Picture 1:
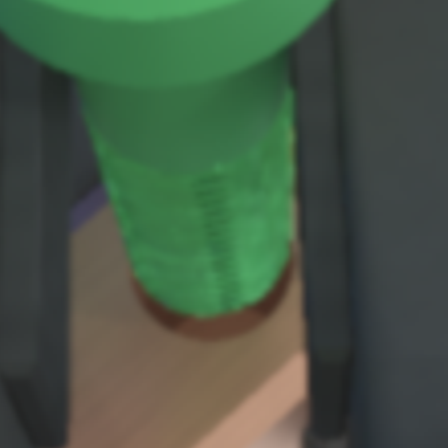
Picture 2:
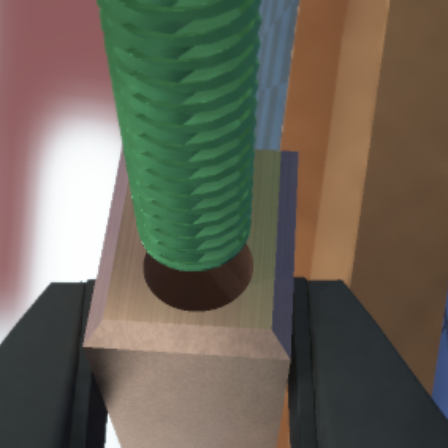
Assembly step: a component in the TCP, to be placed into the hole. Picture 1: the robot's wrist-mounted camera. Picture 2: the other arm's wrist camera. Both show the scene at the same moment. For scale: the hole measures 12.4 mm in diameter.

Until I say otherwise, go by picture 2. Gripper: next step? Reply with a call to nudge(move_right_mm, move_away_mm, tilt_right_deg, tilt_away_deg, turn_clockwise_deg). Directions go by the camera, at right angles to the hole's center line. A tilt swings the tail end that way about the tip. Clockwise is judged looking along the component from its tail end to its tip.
nudge(0.1, -0.1, 0, 0, 0)
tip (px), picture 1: (208, 238)
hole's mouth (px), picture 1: (211, 260)
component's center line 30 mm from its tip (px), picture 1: (183, 75)
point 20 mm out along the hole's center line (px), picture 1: (198, 170)
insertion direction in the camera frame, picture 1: [0.00, 0.32, 0.95]
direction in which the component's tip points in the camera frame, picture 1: [0.00, 0.32, 0.95]
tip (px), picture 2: (194, 228)
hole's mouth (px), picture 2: (198, 265)
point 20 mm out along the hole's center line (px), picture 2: (189, 126)
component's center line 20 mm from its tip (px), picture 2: (184, 64)
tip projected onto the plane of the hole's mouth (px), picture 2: (197, 264)
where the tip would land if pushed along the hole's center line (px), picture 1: (211, 263)
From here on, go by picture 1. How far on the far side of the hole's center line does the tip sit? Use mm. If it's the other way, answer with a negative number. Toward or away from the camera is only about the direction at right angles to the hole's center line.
-0.2
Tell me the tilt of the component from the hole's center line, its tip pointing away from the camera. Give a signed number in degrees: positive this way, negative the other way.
0
